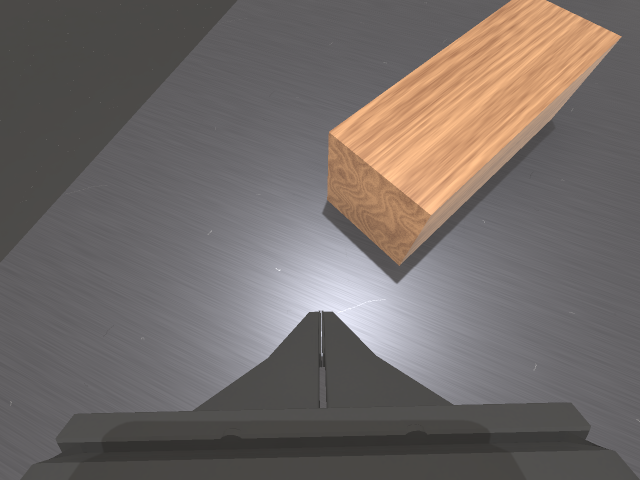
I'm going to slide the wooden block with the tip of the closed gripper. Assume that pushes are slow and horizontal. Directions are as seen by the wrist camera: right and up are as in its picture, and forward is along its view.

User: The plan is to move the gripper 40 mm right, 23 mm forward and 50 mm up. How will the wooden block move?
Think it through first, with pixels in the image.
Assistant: The push goes from (321, 316) to (417, 182).
In the image, it goes mostly up.
The center of mass is at (464, 124). Projected to the push's height, it's at (481, 90).
The push's line passes through the center of mass.
Pushing up, through the center of mass, slides it with almost no turn.
Answer: It slides along with almost no turn.
